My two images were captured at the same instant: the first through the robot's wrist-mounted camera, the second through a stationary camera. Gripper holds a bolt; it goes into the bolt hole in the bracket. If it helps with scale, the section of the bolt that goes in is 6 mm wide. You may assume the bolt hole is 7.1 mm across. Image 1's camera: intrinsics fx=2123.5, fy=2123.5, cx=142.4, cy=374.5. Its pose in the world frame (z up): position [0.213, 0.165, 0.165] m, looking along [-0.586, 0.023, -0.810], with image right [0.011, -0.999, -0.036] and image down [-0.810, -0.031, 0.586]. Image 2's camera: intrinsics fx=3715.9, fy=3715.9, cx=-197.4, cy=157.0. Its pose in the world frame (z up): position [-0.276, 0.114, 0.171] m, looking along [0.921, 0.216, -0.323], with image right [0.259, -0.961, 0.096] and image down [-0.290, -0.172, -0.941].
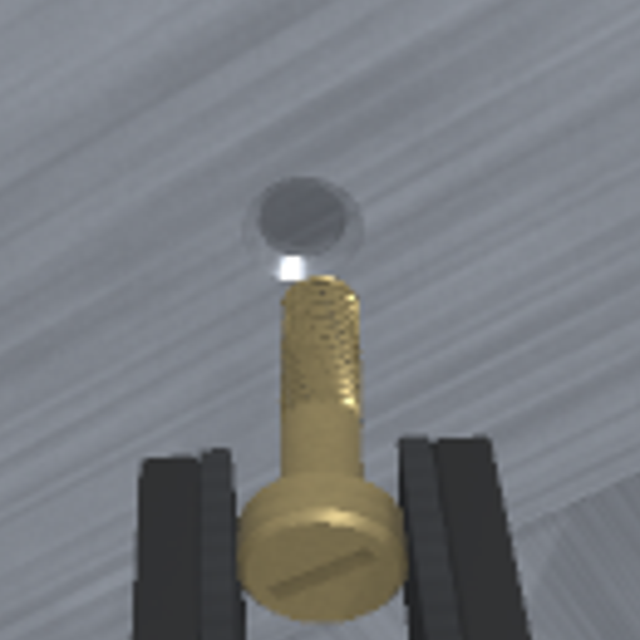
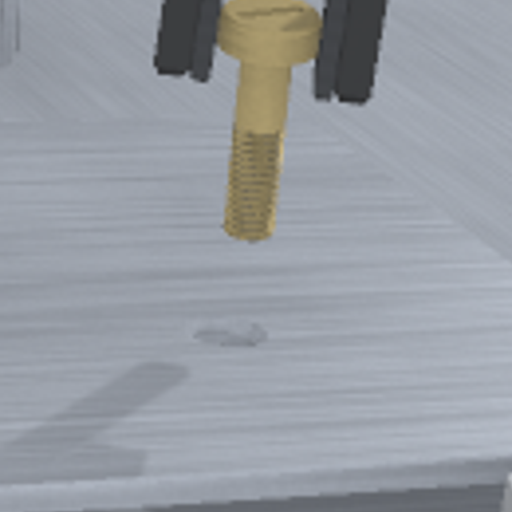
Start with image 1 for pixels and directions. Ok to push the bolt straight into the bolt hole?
Not yet. Tilt the bolt's tail end 8° closer to the camera, pivoting on its tip. Move the bolt 1 mm left and 1 mm farther from the camera. Then slide it straight in.
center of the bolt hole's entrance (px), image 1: (303, 230)
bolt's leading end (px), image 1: (320, 303)
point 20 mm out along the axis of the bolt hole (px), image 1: (309, 375)
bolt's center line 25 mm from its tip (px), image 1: (321, 550)
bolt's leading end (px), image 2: (248, 230)
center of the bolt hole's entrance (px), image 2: (224, 330)
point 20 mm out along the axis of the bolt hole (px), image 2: (248, 165)
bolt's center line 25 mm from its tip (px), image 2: (269, 29)
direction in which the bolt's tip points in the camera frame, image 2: [-0.04, 0.90, 0.44]
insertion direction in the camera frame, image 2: [-0.10, 0.94, 0.32]
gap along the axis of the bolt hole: 12 mm
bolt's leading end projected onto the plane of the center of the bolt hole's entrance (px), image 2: (234, 329)
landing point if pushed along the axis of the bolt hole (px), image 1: (315, 219)
